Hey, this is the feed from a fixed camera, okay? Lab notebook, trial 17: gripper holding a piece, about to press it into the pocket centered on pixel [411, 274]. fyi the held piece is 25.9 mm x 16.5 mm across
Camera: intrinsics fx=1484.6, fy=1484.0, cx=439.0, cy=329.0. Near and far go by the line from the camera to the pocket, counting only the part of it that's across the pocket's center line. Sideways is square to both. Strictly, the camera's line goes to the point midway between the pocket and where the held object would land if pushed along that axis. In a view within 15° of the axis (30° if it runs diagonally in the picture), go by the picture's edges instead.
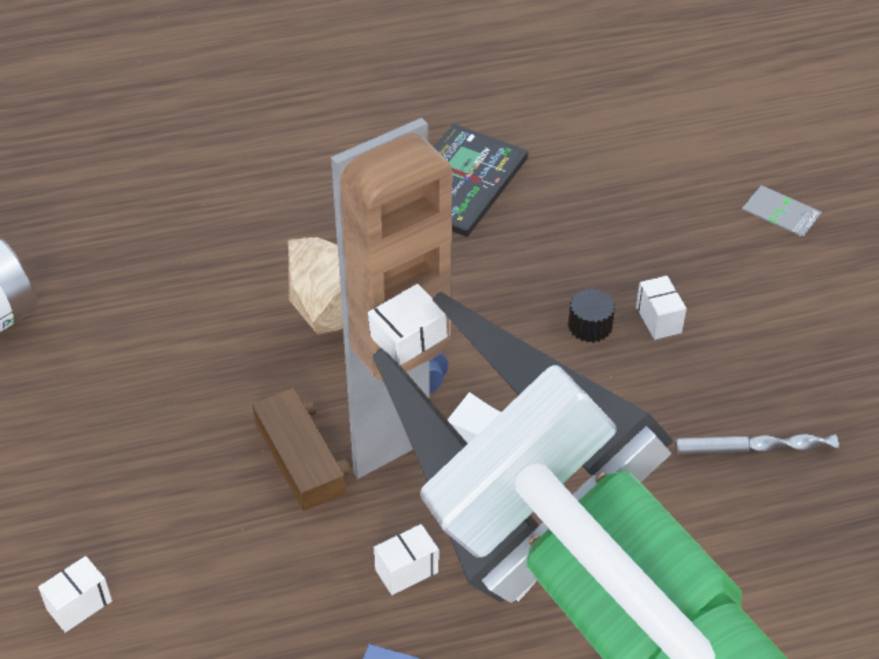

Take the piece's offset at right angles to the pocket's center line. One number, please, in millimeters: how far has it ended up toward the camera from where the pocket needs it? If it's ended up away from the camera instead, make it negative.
-3.0 mm
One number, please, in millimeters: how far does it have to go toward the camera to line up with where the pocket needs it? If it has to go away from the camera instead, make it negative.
+3.0 mm
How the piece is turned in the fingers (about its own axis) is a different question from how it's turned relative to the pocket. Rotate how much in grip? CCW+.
+25.5°
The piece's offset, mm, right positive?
-16.0 mm
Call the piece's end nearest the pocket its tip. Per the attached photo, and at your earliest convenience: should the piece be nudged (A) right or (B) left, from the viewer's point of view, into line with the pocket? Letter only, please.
A
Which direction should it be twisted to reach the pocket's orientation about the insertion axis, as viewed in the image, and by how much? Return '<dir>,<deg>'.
clockwise,3.7
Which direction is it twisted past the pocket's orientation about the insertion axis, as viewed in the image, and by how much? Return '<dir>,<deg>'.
counterclockwise,3.7
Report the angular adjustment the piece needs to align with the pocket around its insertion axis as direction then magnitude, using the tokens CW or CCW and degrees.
CW 3.7
